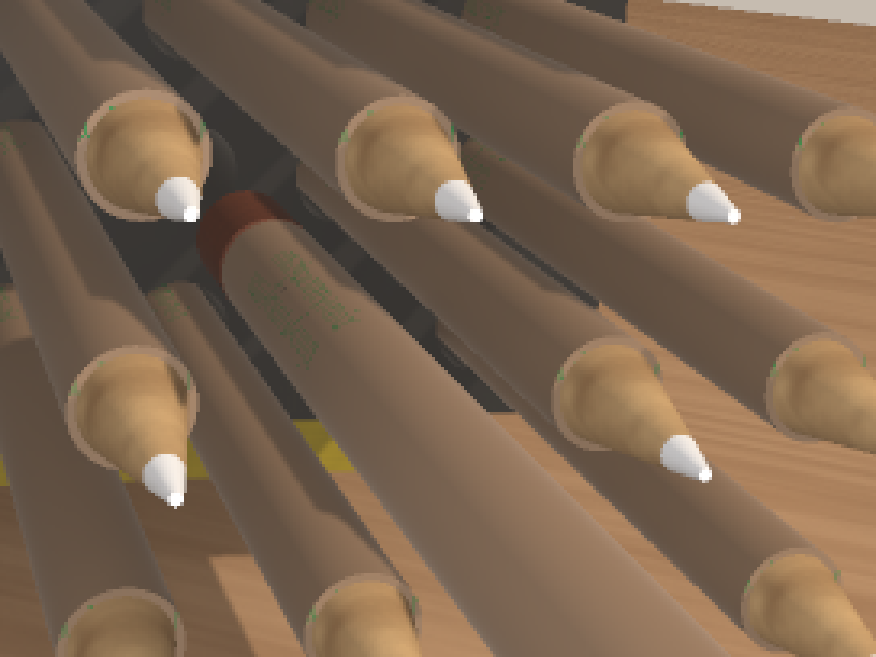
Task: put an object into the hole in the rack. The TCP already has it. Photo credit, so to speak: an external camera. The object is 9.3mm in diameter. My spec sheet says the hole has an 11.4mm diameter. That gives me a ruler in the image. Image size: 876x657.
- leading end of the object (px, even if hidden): (242, 235)
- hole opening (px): (186, 173)
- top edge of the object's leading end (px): (241, 198)
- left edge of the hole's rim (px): (135, 177)
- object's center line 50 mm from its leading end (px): (386, 402)
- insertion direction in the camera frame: [-0.32, -0.21, 0.92]
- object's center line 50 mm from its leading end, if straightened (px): (385, 402)
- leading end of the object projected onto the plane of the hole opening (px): (183, 166)
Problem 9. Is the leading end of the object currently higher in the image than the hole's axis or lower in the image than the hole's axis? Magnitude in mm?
higher, 0.8 mm
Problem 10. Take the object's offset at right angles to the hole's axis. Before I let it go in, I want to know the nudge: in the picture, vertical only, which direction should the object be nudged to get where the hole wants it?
Down
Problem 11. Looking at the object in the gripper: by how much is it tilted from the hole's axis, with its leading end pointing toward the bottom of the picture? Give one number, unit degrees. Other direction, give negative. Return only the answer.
0
